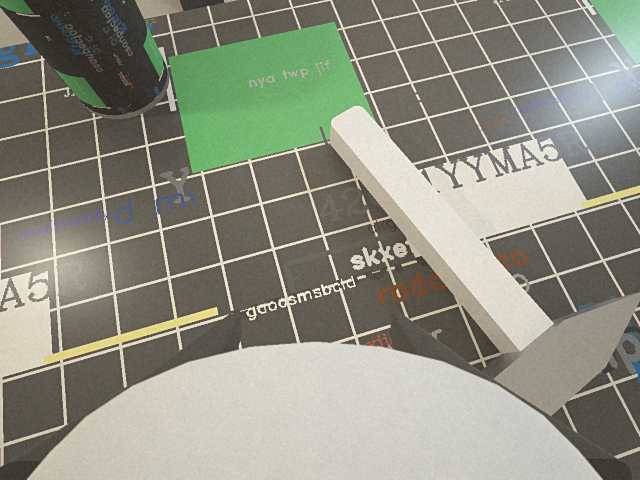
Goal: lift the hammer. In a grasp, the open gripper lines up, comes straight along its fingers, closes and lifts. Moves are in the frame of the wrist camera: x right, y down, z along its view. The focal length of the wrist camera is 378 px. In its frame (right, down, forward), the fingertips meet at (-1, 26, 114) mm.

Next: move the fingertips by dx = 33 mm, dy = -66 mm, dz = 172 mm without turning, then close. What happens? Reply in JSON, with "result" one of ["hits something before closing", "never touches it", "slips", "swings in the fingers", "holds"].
{"result": "hits something before closing"}

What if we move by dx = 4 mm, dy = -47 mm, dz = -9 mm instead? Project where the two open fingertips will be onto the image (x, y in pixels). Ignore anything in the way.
(248, 162) and (409, 163)

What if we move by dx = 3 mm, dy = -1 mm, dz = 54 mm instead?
(272, 294) and (373, 294)
